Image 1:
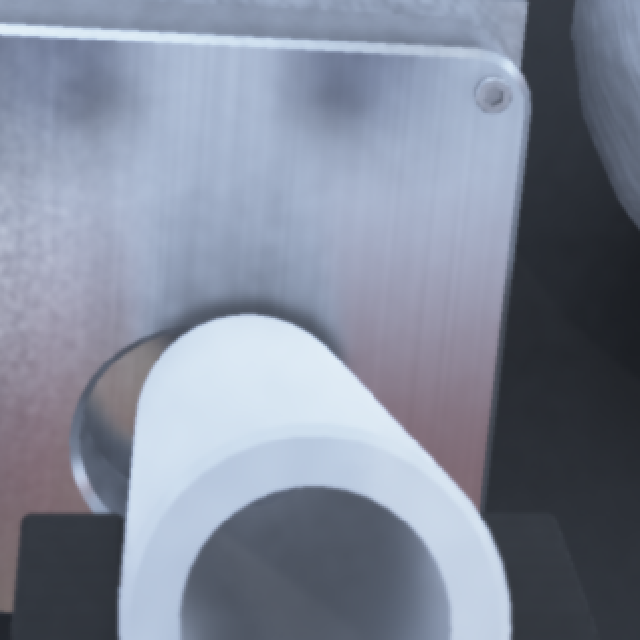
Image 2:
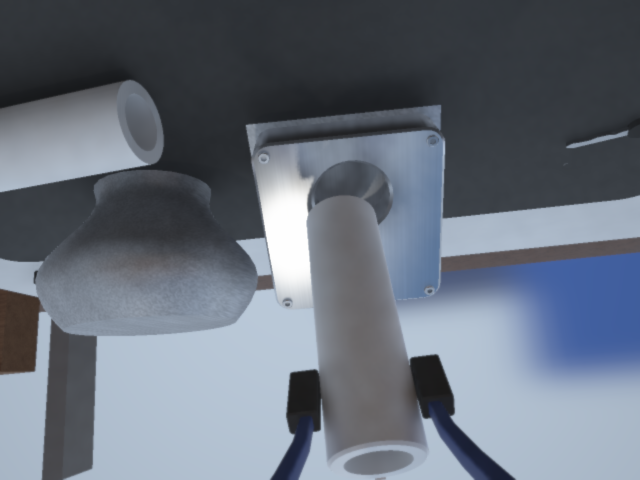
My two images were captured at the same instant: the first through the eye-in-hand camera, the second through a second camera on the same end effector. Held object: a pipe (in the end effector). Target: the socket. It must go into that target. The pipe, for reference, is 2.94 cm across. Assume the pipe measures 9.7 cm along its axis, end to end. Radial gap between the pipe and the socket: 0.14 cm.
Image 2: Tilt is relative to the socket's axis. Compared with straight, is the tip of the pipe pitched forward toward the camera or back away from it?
The tip is pitched forward toward the camera.

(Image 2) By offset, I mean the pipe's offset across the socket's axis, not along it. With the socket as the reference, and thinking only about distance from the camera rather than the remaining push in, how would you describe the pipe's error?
Further from the camera than the target

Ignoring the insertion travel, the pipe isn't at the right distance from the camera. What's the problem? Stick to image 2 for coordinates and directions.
It's too far from the camera.

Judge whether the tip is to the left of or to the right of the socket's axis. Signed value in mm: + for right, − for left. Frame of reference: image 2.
-6.3

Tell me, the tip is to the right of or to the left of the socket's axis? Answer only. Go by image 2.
Left
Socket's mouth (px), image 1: (198, 445)
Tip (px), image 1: (248, 428)
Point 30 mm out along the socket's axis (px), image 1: (207, 560)
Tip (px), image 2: (340, 221)
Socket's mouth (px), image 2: (352, 199)
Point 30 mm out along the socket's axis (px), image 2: (359, 233)
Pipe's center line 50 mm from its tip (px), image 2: (356, 322)
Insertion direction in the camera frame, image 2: [-0.03, -0.50, 0.86]
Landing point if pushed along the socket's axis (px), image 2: (339, 213)
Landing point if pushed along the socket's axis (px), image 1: (244, 404)

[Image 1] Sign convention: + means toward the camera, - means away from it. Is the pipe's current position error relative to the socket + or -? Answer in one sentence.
The error is +.

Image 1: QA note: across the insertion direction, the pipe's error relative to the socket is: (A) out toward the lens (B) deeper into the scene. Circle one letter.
A
